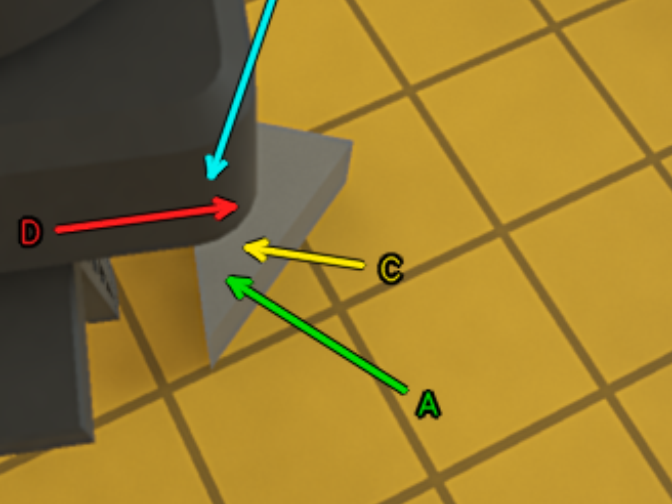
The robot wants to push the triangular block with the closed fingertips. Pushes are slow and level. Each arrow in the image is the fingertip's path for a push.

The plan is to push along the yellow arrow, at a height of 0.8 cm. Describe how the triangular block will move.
It slides, and turns clockwise by about 15° (seen from above).
